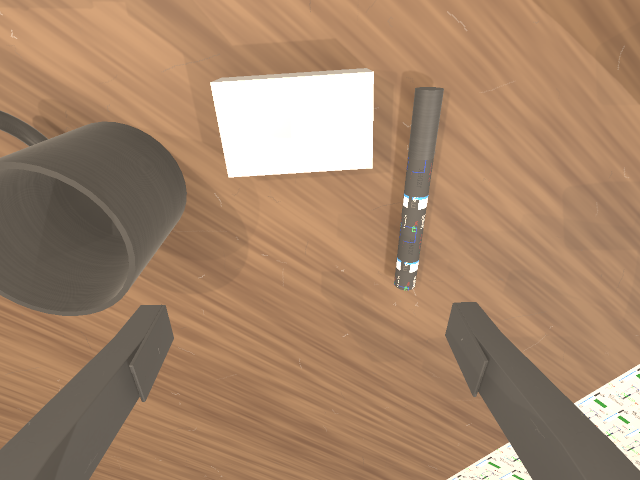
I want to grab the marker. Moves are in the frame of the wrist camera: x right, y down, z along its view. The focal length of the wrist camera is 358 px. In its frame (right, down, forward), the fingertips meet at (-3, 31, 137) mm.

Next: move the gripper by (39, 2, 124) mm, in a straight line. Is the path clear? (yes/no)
yes

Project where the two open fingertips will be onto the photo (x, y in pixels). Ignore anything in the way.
(295, 284) and (441, 283)

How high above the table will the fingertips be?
21 mm

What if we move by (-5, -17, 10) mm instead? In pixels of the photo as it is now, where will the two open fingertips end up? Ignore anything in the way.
(168, 275) and (427, 273)

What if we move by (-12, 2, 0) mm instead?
(139, 325) and (418, 323)

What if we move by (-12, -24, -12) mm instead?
(121, 260) and (427, 259)

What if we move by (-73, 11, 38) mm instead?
(51, 326) and (271, 324)

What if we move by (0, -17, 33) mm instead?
(199, 268) and (423, 267)

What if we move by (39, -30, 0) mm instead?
(274, 241) and (550, 240)

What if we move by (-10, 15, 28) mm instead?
(173, 340) and (405, 337)

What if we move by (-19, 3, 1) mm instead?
(121, 330) and (398, 327)
